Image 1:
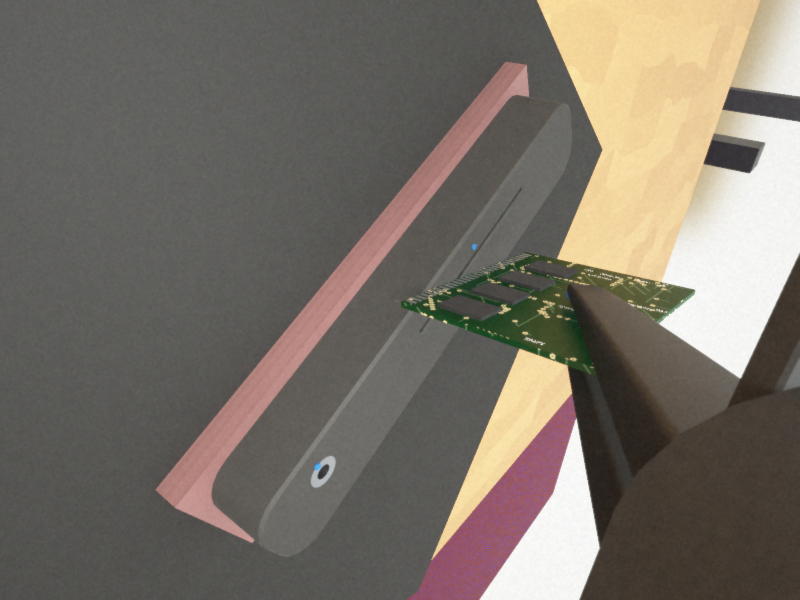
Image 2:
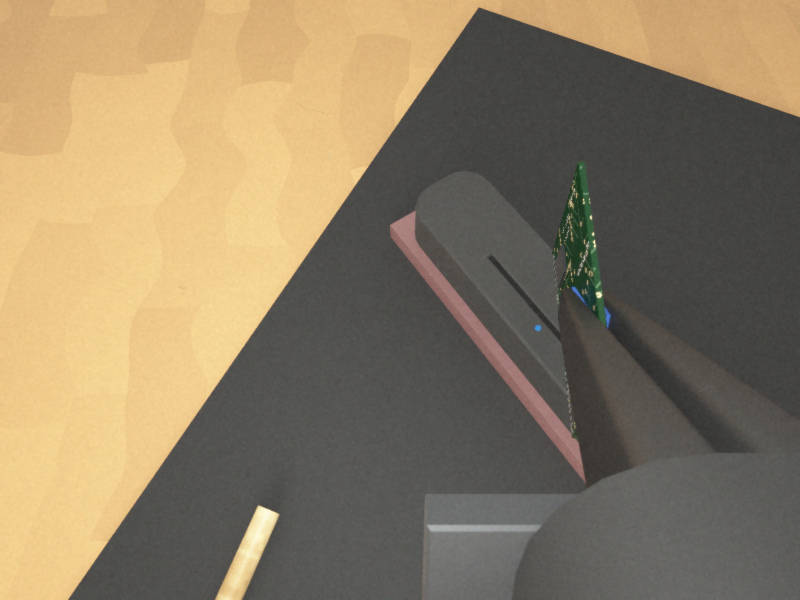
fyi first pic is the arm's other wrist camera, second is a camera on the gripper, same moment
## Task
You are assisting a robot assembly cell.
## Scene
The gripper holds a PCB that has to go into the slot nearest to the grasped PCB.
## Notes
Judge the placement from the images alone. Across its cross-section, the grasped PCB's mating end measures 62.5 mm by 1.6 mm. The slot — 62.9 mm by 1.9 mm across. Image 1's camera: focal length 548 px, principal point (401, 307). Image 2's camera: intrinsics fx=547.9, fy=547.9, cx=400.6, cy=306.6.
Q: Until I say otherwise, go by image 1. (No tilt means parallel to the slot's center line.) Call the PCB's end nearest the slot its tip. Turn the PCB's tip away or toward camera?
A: toward
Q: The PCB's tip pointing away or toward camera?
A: away
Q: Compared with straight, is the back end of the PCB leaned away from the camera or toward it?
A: Toward the camera
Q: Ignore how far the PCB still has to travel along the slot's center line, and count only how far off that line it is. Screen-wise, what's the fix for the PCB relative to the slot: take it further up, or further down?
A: Take it further up on the screen.
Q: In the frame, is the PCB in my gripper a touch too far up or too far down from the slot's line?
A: down
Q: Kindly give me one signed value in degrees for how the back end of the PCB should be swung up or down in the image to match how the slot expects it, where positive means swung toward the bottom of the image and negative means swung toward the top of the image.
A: +5°
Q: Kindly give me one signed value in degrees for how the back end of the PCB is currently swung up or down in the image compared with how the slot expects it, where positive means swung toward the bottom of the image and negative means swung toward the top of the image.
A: -5°
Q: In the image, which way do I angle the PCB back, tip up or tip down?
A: Tip up
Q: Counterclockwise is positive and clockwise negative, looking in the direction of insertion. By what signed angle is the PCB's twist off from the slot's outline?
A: -34°
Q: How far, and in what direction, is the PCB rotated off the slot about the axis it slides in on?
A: 34 degrees clockwise
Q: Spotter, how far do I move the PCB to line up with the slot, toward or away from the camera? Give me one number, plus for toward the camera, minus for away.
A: -6.1 mm
